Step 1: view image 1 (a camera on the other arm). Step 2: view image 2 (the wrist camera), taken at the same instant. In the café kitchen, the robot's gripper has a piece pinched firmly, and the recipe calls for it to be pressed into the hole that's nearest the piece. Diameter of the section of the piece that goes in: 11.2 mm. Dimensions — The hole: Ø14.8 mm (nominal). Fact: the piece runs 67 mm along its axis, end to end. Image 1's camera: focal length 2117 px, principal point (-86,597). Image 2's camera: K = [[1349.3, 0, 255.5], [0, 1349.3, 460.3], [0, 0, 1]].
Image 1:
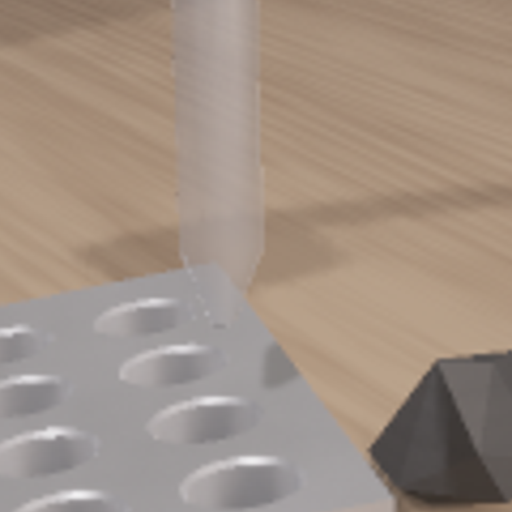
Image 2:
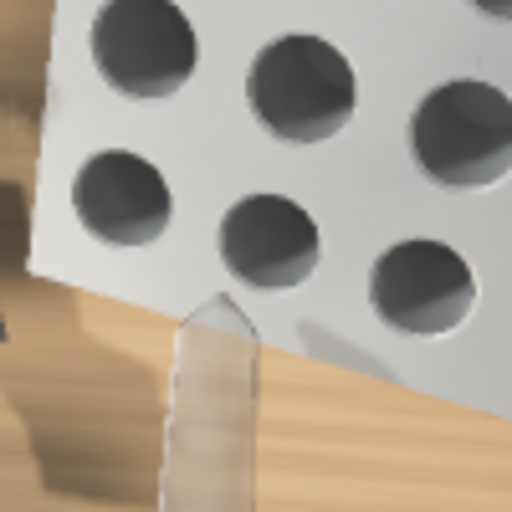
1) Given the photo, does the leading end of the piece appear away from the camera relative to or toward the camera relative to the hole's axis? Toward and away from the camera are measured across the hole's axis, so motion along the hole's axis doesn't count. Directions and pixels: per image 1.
toward
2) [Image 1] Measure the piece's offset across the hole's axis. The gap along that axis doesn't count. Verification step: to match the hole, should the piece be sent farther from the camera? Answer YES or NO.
YES
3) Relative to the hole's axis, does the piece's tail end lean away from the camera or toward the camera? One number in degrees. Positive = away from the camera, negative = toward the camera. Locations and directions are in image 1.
18
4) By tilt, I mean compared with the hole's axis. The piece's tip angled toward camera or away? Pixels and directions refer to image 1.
toward
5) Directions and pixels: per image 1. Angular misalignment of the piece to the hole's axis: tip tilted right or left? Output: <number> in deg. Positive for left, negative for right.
6
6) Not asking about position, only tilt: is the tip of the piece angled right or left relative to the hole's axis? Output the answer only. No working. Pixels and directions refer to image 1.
left
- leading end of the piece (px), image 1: (223,325)
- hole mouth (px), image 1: (205,419)
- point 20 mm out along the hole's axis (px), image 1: (187,283)
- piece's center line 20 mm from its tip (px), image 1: (219,175)
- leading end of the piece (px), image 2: (220,298)
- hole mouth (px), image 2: (270,244)
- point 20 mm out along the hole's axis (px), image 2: (231,298)
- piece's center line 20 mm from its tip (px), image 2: (214,389)
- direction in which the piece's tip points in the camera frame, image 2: [0.02, -0.67, 0.74]
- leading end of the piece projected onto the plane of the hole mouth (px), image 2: (248,261)
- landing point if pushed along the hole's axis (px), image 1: (235,421)
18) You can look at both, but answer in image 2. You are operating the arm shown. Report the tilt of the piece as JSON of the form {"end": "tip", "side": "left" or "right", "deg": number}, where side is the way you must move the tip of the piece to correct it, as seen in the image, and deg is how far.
{"end": "tip", "side": "right", "deg": 14}
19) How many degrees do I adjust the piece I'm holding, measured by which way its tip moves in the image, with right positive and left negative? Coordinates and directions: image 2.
14°
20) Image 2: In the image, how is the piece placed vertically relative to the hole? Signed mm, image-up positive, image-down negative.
-3 mm
